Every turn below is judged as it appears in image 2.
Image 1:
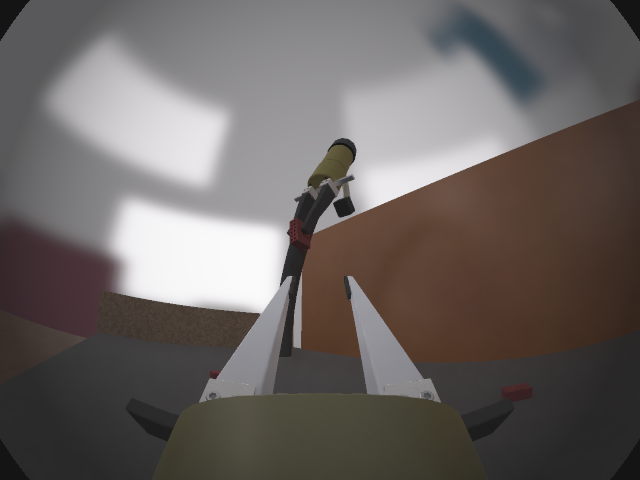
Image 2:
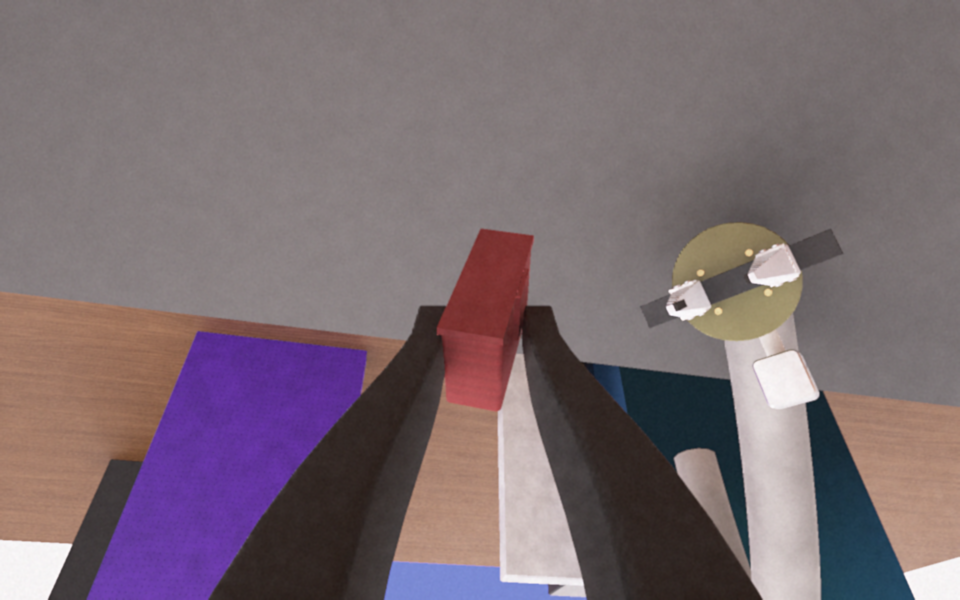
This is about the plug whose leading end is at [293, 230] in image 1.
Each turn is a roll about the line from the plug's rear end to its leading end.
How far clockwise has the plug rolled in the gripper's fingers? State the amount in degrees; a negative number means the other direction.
13.4

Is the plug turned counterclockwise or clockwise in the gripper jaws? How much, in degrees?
clockwise, 13.4 degrees
